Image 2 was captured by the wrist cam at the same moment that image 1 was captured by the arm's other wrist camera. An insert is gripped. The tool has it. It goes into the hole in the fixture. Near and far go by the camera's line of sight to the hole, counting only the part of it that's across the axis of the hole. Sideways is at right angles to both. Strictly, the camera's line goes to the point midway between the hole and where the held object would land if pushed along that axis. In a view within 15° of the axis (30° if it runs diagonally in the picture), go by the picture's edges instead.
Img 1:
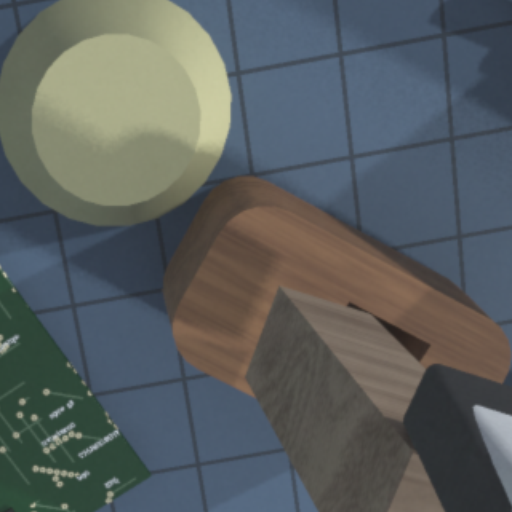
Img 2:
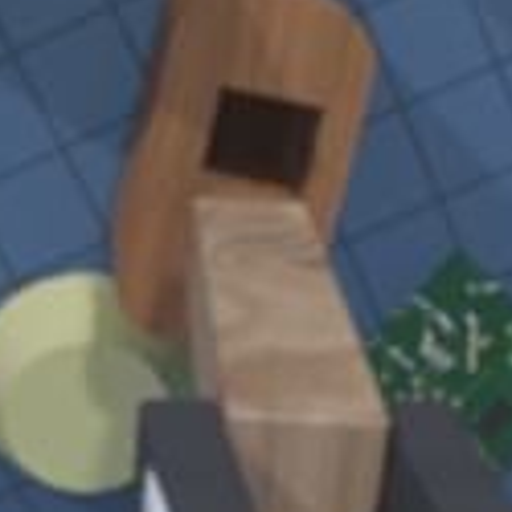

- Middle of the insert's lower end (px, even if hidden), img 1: (307, 345)
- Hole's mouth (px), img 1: (364, 364)
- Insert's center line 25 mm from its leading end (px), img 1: (335, 383)
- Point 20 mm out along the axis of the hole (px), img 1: (385, 396)
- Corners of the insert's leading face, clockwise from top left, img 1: (279, 287), (367, 315), (333, 401), (246, 375)
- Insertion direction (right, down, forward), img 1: [-0.03, -0.38, 0.92]
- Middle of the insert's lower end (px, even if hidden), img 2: (245, 252)
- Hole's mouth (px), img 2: (261, 148)
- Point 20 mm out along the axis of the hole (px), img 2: (276, 180)
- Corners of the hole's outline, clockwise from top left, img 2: (220, 84), (327, 108), (300, 210), (195, 188)
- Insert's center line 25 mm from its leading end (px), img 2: (257, 300)
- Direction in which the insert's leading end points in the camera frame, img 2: [0.11, -0.41, 0.90]
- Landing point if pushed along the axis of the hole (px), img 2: (238, 231)
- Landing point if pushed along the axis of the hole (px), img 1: (297, 328)

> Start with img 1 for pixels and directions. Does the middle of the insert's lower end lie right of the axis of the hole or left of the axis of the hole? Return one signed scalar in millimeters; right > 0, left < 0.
-8

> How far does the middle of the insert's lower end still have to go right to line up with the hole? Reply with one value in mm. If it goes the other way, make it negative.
+8

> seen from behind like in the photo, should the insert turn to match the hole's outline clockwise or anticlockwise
clockwise

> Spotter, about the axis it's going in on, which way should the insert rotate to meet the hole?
Clockwise

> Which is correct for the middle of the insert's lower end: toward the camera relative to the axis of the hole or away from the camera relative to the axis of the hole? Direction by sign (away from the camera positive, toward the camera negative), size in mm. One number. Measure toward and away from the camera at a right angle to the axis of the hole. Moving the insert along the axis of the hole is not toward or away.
-14

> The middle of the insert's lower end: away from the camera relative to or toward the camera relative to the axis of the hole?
Toward
